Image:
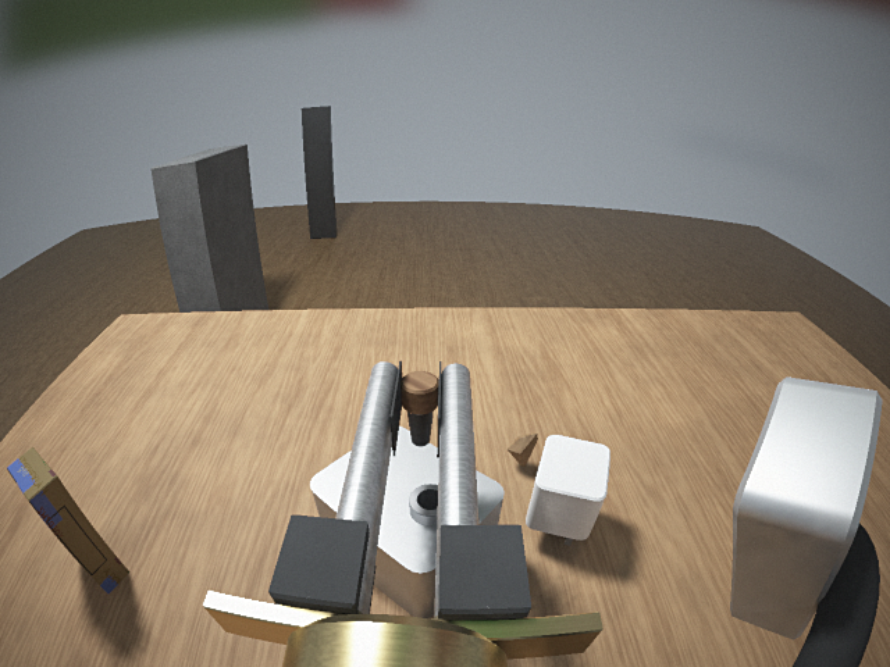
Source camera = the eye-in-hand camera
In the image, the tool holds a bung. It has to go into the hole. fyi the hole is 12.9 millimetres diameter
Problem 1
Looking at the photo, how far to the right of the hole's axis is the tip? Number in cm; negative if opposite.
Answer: -0.43
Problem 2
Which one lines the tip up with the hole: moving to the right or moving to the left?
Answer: Right
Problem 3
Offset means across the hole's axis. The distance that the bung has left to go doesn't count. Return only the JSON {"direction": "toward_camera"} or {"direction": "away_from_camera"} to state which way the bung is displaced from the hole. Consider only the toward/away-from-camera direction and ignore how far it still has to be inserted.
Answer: {"direction": "away_from_camera"}
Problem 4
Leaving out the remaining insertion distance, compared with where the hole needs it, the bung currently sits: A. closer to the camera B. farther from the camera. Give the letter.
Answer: B
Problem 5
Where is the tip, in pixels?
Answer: [420, 440]
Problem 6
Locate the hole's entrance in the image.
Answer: [430, 499]
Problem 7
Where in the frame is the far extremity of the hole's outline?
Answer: [430, 489]
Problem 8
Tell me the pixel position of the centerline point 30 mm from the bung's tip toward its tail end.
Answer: [419, 390]
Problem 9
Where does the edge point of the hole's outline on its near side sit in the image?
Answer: [430, 510]
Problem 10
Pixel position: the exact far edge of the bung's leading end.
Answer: [420, 433]
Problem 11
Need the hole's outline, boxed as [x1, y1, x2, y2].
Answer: [416, 489, 444, 510]
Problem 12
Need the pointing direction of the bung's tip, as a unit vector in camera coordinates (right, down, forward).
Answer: [-0.01, 0.87, 0.50]
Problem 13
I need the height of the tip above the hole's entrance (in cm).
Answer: 1.83 cm
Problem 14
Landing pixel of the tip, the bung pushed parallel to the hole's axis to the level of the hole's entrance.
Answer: [421, 466]
